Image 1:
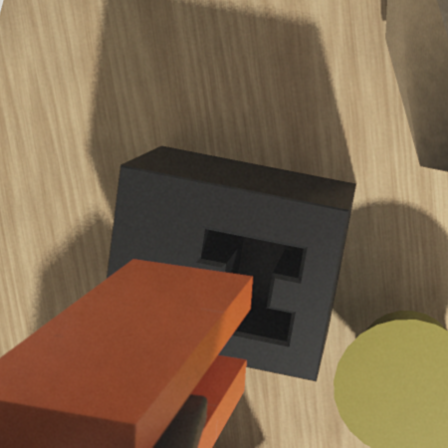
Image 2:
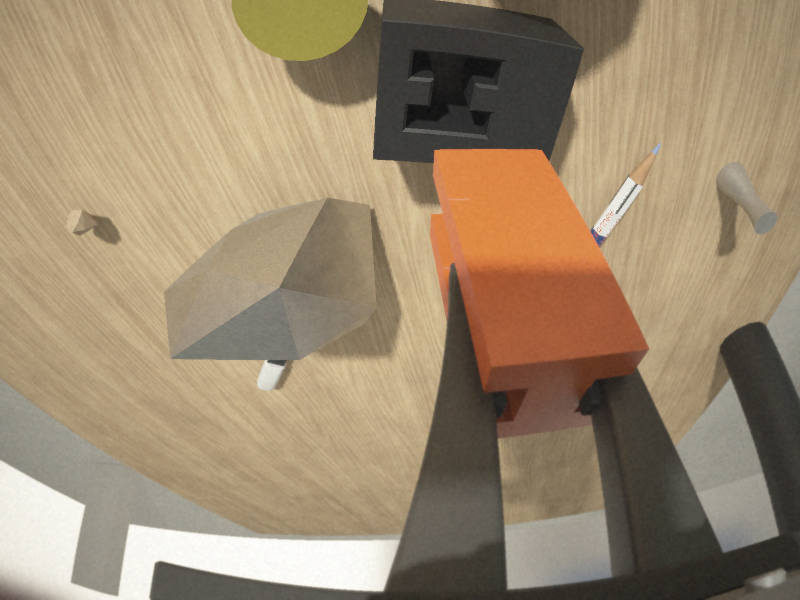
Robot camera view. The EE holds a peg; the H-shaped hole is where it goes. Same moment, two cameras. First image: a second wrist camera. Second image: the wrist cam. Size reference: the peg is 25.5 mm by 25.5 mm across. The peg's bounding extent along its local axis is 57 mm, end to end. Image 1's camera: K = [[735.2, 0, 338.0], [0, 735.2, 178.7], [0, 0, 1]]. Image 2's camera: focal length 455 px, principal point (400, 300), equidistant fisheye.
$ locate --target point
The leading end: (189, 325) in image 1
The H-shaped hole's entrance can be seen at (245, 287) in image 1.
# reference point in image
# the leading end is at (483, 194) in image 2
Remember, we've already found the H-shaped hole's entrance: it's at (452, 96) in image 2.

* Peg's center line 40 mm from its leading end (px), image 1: (100, 427)
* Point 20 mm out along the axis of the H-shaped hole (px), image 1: (228, 314)
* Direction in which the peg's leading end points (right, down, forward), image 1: [0.15, -0.21, 0.97]
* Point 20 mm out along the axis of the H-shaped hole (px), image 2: (460, 125)
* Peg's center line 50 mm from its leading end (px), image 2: (543, 367)
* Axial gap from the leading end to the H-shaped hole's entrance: 43.2 mm
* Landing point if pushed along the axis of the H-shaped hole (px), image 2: (462, 114)
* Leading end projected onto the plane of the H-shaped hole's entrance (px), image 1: (234, 262)
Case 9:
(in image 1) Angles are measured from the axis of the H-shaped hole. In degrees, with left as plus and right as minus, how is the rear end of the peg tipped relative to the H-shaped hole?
+4°
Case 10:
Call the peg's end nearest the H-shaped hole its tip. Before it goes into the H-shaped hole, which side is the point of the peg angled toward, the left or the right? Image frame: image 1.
It's angled toward the right.
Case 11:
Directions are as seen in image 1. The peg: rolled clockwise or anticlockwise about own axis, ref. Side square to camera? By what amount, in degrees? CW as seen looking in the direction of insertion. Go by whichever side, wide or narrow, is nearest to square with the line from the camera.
Anticlockwise, 35 degrees
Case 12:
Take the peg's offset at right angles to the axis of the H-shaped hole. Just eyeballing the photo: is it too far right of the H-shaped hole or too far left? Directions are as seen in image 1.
It's too far left.
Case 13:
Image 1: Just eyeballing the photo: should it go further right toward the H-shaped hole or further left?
It should go further right.
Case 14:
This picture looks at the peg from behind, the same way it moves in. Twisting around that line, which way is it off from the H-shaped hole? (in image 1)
Counterclockwise.
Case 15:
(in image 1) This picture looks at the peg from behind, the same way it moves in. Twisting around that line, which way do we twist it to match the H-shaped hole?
Clockwise.
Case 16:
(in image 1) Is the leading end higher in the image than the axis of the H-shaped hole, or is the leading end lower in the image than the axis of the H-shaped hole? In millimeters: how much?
Higher, 6.7 mm
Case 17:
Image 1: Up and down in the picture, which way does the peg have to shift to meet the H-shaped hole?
Down
